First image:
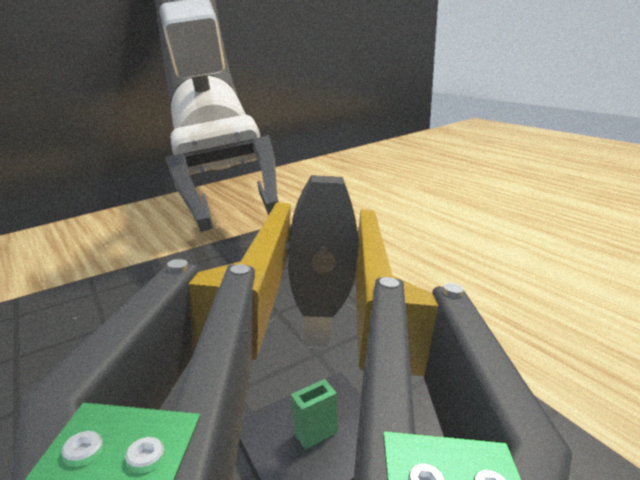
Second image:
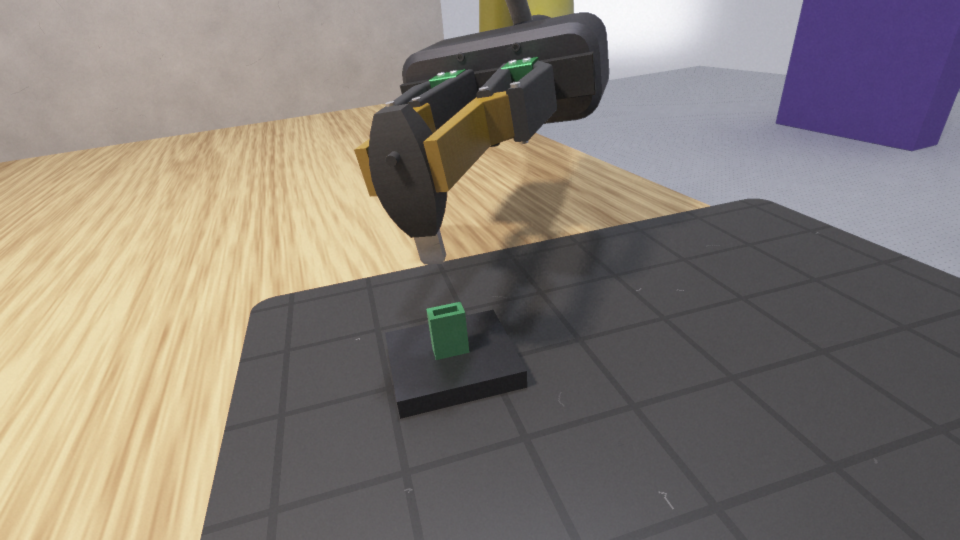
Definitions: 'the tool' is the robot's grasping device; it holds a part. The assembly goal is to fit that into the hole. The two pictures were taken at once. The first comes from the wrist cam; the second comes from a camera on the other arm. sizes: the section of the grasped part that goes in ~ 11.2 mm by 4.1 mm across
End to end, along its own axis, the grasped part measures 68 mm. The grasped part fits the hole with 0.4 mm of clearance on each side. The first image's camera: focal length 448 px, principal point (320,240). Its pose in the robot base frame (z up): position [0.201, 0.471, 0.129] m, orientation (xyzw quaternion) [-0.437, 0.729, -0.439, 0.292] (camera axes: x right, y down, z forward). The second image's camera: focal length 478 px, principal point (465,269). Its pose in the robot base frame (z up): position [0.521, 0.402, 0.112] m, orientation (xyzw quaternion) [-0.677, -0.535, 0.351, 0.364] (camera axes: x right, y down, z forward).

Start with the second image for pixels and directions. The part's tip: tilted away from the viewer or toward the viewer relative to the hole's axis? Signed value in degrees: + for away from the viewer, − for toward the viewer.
1

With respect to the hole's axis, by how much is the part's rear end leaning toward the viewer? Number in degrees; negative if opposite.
1

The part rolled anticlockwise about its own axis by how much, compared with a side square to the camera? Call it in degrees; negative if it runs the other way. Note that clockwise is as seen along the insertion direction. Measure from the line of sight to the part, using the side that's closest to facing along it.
-25

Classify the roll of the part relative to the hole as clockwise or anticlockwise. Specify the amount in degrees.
28° clockwise

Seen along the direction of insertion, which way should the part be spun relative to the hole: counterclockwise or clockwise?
It should be spun counterclockwise.

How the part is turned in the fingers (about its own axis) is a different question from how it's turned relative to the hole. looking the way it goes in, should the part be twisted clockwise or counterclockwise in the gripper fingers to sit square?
clockwise

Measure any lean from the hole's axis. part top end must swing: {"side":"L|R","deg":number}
{"side":"R","deg":7}

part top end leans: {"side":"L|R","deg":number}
{"side":"L","deg":7}
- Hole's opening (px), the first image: (313,393)
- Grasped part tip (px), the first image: (315,343)
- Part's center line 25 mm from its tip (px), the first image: (319,289)
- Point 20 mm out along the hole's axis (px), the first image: (311,357)
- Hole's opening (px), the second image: (445,310)
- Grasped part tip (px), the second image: (434,262)
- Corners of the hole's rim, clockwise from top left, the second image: (432,310), (456,305), (459,310), (434,316)
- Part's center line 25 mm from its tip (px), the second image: (420,212)
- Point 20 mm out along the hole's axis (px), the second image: (440,274)
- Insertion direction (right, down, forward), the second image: [0.09, 0.87, 0.49]
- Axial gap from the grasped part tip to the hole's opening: 26 mm
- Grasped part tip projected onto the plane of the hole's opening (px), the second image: (441,311)
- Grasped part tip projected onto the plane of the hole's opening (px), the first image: (318,392)
